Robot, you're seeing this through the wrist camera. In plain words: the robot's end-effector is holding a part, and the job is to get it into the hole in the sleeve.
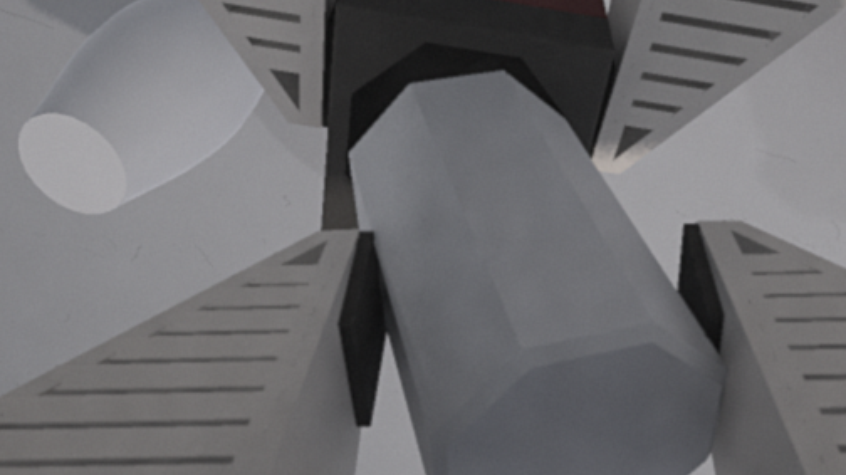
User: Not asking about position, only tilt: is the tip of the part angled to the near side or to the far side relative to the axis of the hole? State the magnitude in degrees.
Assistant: Near side, 1°

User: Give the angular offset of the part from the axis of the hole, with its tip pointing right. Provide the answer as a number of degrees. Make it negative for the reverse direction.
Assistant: -17

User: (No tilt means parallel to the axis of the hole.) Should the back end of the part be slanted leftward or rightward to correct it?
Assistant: It should be slanted leftward.

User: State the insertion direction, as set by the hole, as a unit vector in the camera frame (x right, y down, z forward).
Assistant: [0.01, -0.59, 0.81]

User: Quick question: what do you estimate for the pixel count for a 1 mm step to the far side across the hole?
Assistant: 6.3

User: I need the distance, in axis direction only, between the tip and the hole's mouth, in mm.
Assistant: 4 mm

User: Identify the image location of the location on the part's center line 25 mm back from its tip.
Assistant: [510, 284]

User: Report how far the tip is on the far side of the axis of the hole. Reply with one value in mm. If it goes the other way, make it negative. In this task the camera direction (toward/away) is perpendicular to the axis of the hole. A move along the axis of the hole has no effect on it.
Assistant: 0

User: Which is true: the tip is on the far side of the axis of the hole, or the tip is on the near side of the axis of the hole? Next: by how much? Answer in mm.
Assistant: 0 mm

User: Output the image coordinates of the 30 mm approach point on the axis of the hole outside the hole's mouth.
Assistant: [444, 280]

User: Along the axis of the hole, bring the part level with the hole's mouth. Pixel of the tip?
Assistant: [460, 154]

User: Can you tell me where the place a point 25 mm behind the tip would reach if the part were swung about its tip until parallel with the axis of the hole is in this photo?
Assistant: [449, 279]

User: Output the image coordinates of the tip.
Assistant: [459, 169]

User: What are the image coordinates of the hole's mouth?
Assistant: [457, 151]

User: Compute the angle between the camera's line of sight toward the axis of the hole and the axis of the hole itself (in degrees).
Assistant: 29°

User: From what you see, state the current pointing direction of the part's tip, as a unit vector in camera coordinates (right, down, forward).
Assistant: [-0.27, -0.61, 0.75]
